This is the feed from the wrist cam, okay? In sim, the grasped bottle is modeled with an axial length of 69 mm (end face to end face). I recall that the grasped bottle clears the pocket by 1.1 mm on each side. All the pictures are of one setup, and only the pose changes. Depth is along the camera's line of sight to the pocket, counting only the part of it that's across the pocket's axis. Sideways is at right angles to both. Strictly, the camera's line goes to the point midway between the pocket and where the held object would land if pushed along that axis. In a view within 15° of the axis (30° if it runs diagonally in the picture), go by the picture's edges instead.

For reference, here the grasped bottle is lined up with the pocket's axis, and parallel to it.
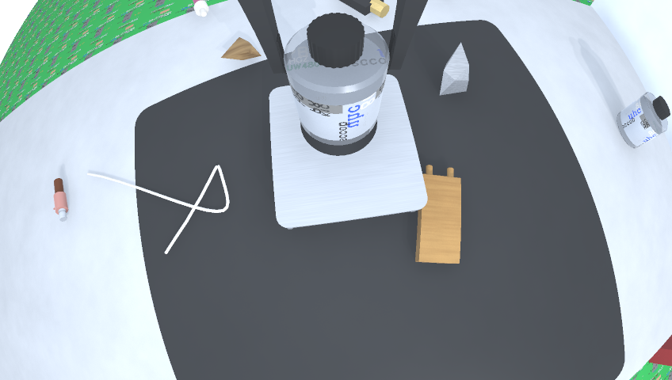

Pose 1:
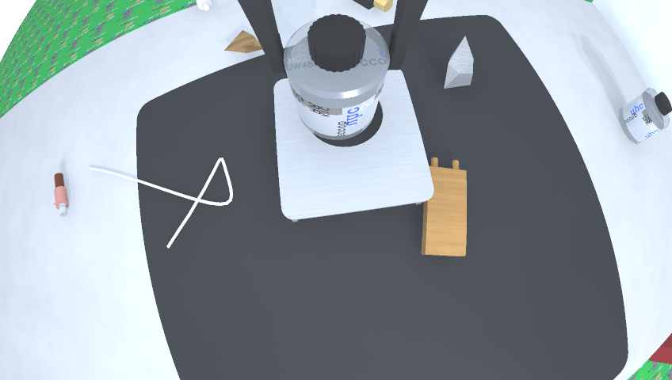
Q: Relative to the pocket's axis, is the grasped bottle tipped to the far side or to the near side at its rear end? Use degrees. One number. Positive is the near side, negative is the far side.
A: +6
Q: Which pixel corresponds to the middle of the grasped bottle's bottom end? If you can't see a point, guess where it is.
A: x=336, y=104
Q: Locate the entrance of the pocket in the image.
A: x=344, y=111
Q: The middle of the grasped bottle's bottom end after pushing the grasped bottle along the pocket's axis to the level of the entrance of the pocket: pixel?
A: x=336, y=111
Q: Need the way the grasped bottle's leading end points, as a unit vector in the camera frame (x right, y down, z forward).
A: [0.00, 0.16, 0.99]

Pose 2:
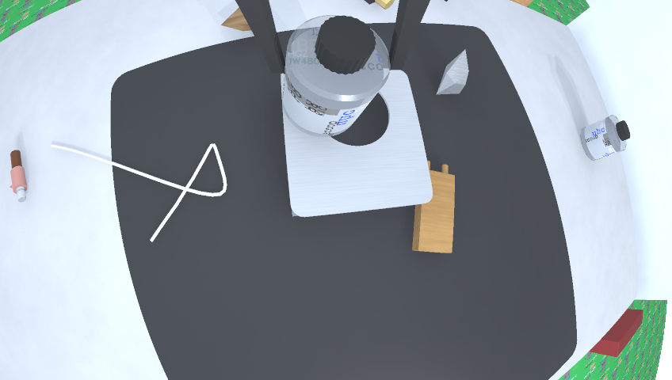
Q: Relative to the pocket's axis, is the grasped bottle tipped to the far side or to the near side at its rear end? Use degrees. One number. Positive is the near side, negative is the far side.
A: +4
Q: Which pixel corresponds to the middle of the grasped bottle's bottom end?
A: x=321, y=101
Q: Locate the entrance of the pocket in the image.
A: x=353, y=109
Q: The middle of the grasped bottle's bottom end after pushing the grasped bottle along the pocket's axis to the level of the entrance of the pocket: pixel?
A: x=319, y=104
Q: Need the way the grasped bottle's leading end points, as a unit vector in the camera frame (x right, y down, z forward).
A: [-0.21, 0.12, 0.97]

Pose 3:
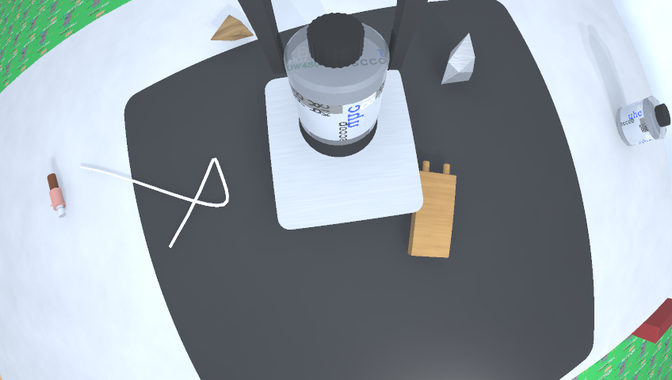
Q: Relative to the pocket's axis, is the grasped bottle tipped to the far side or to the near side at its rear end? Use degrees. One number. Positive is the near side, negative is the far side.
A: -12
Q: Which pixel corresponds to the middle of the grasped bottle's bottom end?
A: x=338, y=111
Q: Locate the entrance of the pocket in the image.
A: x=338, y=118
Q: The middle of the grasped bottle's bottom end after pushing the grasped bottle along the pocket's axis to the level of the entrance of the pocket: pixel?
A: x=338, y=114
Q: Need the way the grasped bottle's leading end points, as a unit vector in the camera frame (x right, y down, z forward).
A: [0.02, 0.27, 0.96]

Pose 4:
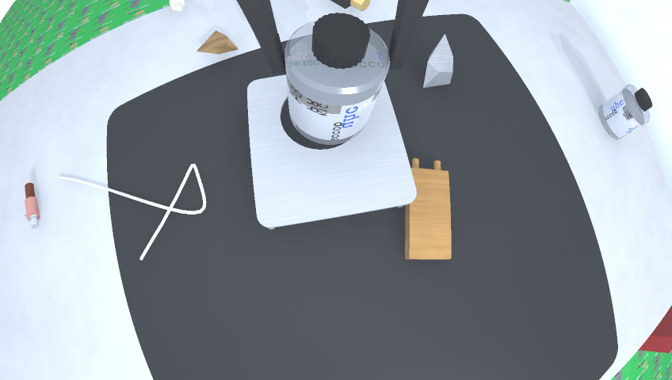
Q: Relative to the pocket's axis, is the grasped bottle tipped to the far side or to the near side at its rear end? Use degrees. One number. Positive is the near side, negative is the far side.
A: +1
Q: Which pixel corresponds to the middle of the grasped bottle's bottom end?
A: x=328, y=110
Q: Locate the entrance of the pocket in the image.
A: x=320, y=112
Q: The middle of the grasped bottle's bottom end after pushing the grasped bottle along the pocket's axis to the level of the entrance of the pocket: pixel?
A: x=328, y=111
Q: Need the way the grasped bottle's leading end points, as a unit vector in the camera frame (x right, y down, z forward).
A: [-0.10, 0.26, 0.96]

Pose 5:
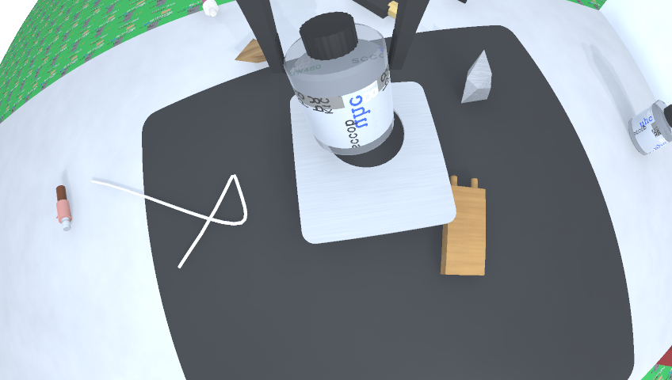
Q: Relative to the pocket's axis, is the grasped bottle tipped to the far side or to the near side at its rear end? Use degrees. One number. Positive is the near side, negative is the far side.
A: -13
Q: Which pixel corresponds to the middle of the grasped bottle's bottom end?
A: x=353, y=124
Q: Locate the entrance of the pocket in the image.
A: x=364, y=129
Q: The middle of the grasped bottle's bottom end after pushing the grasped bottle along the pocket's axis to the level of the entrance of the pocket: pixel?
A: x=353, y=131
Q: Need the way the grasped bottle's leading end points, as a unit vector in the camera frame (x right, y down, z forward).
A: [0.22, 0.48, 0.85]

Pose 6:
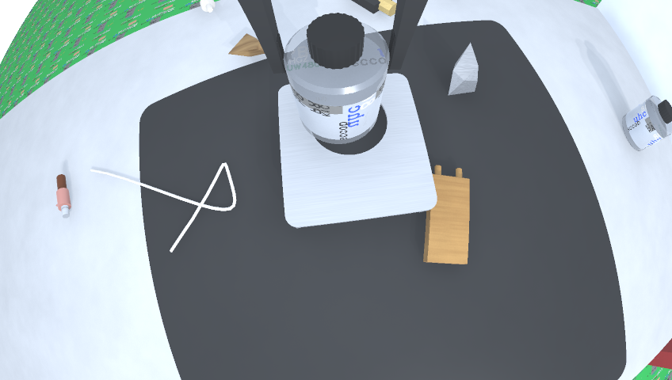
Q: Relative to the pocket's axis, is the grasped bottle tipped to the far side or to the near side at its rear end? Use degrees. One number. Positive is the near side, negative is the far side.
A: +1
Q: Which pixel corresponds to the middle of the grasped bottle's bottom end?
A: x=338, y=109
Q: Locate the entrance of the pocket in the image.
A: x=348, y=118
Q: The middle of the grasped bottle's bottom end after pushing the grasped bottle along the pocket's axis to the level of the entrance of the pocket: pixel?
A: x=339, y=117
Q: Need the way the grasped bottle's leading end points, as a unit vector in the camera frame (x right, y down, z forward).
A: [0.03, 0.24, 0.97]

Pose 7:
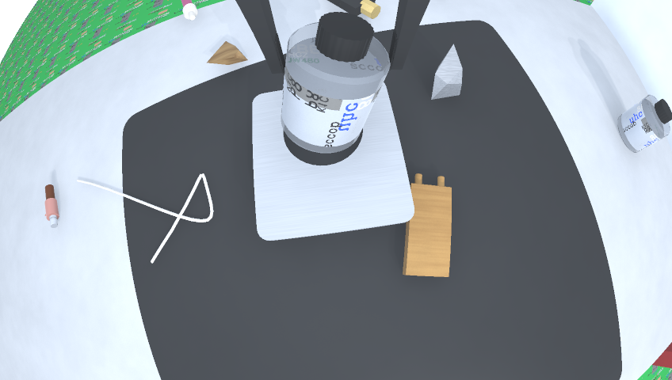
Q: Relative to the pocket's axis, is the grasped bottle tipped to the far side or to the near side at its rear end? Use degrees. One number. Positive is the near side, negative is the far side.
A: -9
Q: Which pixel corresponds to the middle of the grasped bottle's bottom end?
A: x=321, y=121
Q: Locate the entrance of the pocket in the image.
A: x=322, y=127
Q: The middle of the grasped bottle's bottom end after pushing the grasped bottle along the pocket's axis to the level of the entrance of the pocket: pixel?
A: x=322, y=127
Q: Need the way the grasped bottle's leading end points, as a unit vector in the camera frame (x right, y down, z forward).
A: [-0.20, 0.43, 0.88]
